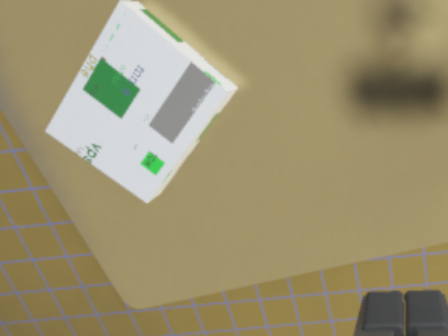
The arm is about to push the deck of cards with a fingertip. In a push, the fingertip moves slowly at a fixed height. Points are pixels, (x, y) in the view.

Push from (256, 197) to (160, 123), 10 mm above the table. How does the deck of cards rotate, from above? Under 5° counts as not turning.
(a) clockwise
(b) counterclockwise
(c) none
c
